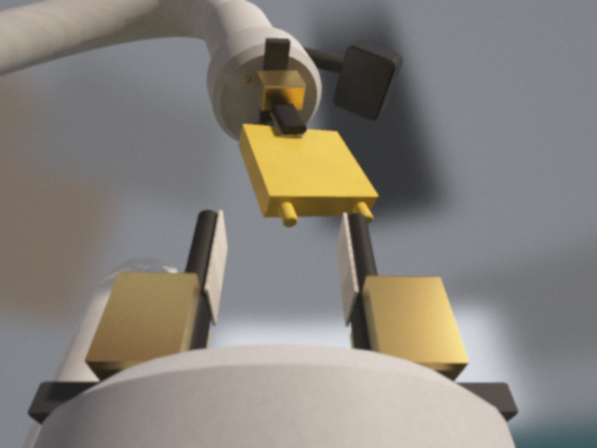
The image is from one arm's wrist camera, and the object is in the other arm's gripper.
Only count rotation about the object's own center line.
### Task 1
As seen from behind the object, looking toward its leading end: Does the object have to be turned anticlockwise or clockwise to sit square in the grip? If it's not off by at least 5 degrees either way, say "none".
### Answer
clockwise
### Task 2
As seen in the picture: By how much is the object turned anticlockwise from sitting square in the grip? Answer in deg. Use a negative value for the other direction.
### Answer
-8
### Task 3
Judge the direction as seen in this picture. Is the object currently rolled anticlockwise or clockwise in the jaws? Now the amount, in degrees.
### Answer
clockwise, 8 degrees
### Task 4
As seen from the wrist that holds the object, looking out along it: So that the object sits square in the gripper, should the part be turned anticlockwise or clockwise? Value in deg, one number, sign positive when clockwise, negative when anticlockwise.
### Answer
8
